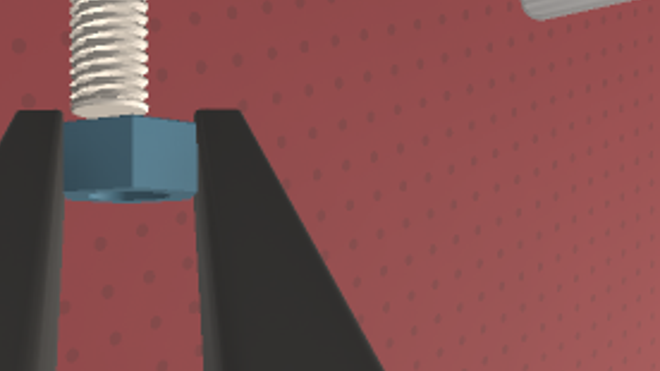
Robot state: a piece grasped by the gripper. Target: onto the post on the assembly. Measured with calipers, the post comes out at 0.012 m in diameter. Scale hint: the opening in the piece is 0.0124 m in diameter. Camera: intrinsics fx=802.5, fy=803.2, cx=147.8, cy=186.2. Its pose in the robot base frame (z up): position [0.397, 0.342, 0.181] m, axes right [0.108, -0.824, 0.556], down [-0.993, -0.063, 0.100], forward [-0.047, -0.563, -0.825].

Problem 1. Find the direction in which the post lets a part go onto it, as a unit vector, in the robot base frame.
[0.98, 0.00, -0.20]
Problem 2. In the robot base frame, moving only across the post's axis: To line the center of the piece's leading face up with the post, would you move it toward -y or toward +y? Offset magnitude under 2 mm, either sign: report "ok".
+y
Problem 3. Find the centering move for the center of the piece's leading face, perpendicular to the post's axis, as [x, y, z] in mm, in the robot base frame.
[0.1, 3.8, 0.6]
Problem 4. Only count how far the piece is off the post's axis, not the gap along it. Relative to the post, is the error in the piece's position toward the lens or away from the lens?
Away from the lens
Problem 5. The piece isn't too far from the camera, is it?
Yes, it is.
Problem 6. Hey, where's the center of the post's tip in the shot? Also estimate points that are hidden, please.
(109, 112)
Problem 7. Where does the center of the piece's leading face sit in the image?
(128, 129)
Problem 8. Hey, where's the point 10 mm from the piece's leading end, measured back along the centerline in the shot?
(129, 194)
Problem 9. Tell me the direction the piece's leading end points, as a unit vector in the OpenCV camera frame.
[-0.01, -0.99, 0.12]
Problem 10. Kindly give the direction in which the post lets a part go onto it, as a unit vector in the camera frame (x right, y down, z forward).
[-0.01, -0.99, 0.12]
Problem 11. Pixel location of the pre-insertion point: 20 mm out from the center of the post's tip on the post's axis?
(109, 247)
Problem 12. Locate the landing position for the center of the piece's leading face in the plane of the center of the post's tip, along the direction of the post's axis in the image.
(128, 115)
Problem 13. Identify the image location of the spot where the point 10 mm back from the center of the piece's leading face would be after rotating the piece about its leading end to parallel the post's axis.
(129, 194)
